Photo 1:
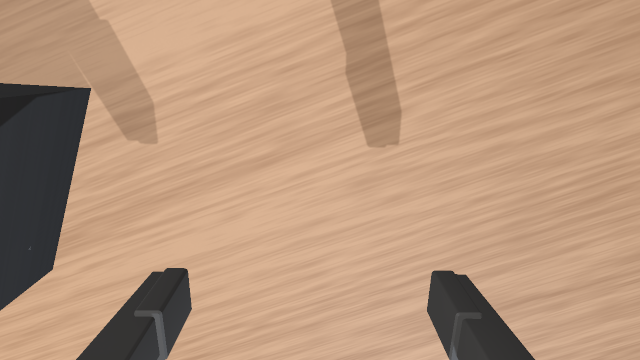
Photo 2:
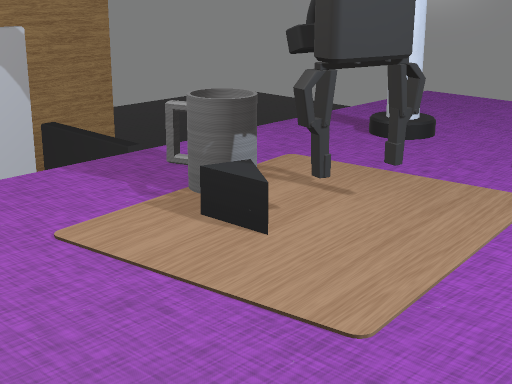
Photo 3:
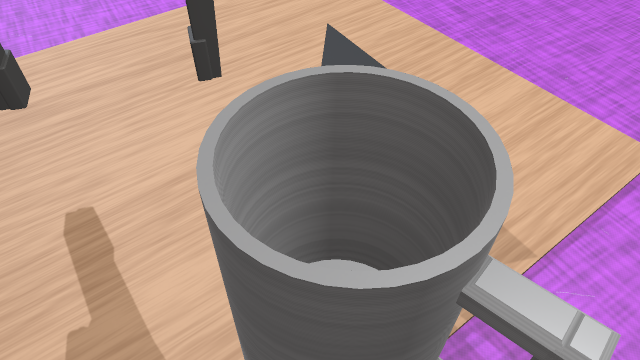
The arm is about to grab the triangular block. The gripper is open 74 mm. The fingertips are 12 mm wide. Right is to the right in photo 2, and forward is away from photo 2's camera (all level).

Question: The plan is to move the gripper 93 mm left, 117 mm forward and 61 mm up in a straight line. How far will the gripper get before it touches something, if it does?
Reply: About 98 mm
